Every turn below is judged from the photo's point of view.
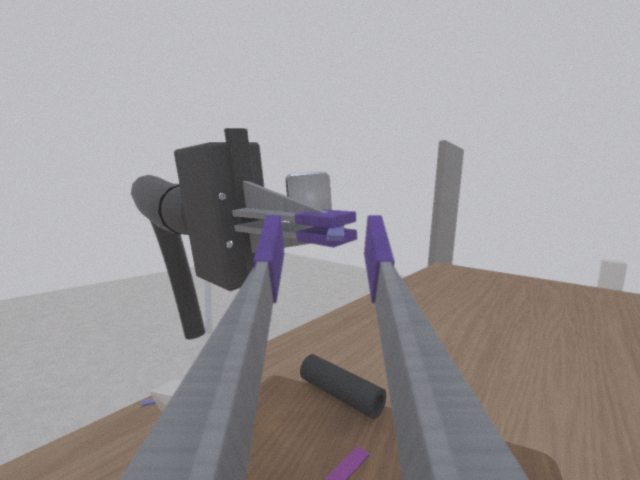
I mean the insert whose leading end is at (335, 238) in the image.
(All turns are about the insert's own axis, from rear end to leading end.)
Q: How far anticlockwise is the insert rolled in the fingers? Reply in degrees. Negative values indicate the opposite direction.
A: -6
